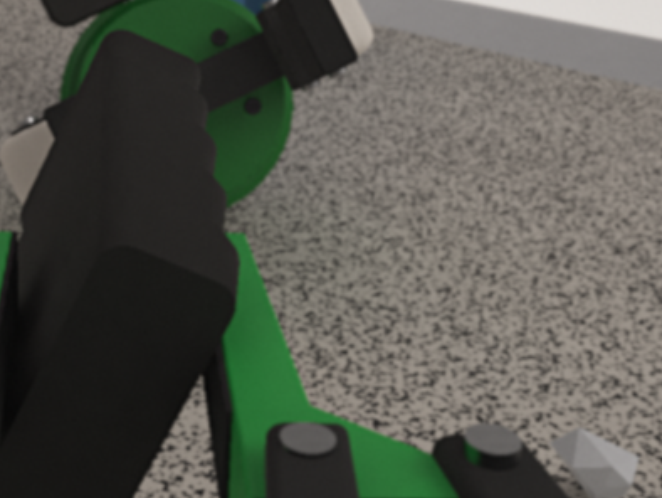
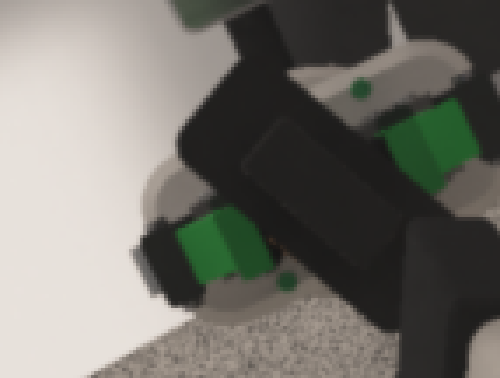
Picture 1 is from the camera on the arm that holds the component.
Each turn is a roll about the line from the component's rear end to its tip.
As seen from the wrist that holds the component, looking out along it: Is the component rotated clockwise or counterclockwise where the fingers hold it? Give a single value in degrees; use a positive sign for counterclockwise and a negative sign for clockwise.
-24

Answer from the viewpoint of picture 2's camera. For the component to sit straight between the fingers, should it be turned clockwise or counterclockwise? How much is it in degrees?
clockwise, 24 degrees

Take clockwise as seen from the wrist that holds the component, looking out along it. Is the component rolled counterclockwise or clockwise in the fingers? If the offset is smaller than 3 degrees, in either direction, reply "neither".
clockwise

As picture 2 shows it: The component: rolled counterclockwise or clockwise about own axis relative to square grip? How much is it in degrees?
counterclockwise, 24 degrees
